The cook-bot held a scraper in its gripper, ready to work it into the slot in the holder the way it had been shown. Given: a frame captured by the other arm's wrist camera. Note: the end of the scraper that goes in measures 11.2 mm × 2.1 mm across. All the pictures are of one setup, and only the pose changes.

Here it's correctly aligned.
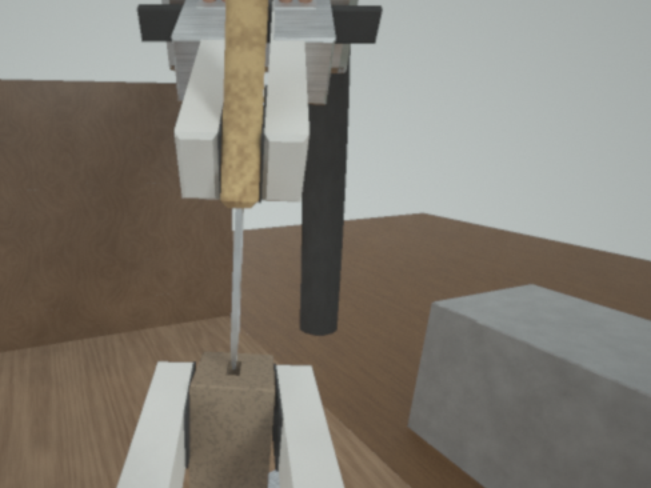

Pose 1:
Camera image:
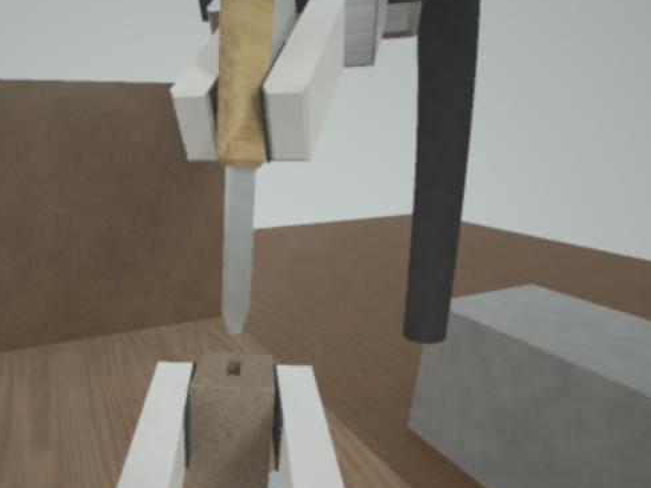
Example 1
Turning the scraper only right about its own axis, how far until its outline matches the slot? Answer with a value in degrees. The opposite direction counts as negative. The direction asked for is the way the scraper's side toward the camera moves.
40
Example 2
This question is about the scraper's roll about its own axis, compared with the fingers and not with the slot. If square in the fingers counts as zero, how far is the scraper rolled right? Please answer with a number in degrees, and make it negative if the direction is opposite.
-25
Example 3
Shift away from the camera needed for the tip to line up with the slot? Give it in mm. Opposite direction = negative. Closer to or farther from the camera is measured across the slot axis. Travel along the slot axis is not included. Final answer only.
-1.5
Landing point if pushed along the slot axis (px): (234, 366)

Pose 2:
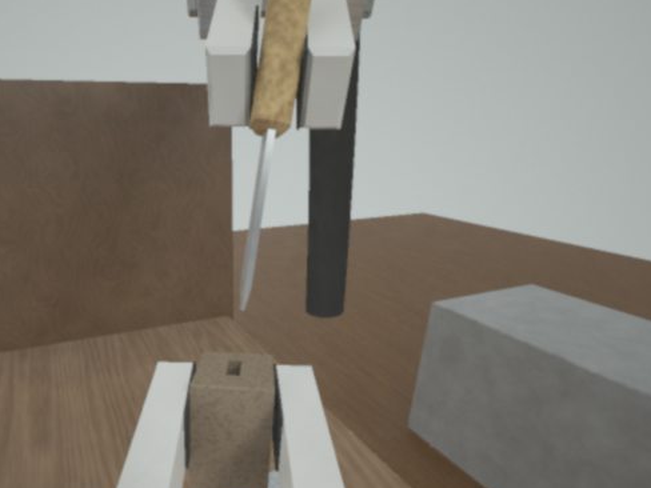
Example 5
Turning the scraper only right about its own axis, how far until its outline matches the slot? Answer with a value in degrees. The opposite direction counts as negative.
-9
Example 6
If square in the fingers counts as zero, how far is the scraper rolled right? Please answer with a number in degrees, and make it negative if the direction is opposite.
9
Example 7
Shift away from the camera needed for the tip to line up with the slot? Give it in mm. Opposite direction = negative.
4.0
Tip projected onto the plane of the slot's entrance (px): (239, 372)

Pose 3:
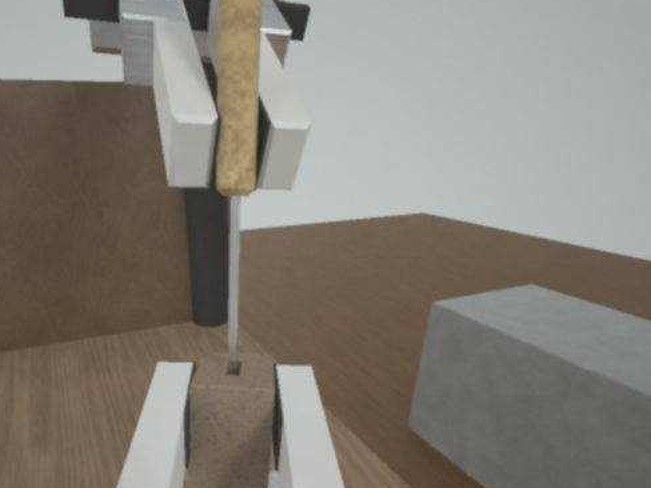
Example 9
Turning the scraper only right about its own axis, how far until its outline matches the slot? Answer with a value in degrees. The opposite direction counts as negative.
0
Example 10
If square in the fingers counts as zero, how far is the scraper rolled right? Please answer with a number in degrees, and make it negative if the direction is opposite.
-17
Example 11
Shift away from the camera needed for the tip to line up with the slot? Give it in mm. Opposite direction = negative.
2.3
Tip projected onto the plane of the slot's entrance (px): (231, 370)
